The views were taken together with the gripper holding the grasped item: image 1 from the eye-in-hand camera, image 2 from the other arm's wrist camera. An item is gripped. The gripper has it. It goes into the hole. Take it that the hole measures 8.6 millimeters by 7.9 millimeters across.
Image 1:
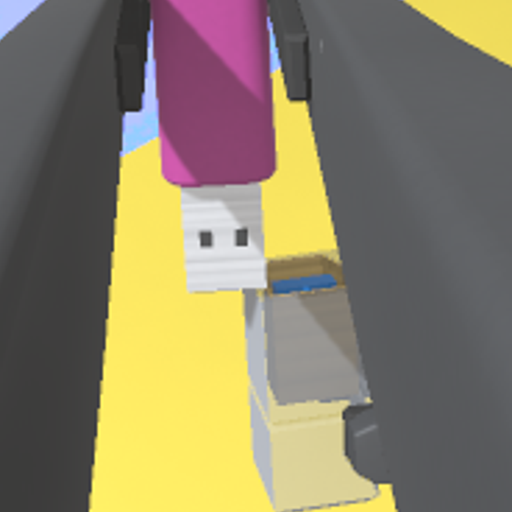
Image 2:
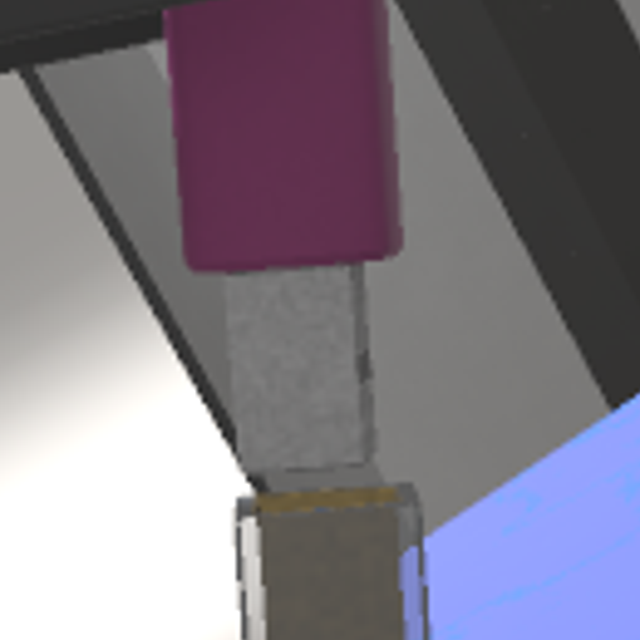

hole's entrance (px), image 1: (303, 274)
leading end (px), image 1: (226, 276)
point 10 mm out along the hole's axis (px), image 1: (298, 183)
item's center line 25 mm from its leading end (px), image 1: (211, 40)
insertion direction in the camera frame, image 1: [0.07, 0.98, 0.17]
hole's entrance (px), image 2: (326, 500)
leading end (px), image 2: (311, 464)
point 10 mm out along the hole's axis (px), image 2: (313, 325)
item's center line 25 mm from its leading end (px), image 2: (279, 42)
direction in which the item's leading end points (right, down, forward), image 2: [0.08, 0.98, 0.17]
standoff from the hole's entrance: 1.2 mm
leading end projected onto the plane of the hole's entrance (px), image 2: (312, 484)
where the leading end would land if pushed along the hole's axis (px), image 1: (226, 287)

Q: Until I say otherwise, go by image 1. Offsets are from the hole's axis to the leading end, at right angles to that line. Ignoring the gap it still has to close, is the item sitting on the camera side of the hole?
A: Yes

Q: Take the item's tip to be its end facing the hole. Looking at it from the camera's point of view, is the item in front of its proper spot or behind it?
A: front

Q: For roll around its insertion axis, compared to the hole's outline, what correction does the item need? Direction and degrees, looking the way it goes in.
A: Counterclockwise 10°
